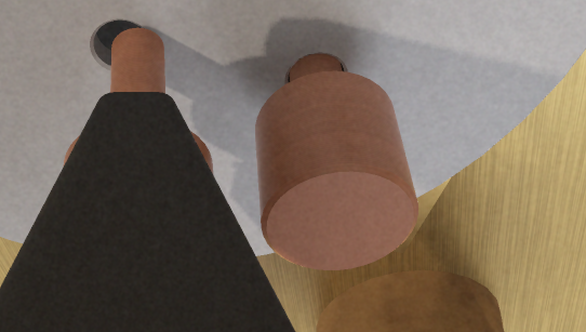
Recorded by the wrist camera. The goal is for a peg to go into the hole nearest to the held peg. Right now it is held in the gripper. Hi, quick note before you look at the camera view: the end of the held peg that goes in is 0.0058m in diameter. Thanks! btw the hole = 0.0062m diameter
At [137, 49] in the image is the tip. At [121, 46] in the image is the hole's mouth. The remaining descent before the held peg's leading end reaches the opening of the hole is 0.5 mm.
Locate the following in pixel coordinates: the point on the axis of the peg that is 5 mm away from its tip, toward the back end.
[137, 80]

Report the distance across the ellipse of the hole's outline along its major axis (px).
56 px

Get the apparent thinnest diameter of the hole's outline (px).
48 px

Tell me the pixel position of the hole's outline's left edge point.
[93, 43]

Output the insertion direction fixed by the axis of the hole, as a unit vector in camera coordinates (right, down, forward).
[0.06, -0.74, 0.67]

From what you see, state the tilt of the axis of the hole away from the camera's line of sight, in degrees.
34°

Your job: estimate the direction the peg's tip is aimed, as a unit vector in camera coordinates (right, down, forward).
[0.00, -0.81, 0.59]

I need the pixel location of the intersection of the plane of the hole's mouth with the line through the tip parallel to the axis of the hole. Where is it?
[138, 46]

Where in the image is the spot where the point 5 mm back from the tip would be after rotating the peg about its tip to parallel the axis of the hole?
[135, 76]

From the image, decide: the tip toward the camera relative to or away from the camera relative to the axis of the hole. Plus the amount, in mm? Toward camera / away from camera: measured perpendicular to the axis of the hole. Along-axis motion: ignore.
0 mm

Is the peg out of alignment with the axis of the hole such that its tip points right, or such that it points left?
left

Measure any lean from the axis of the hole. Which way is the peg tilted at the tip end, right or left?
Left
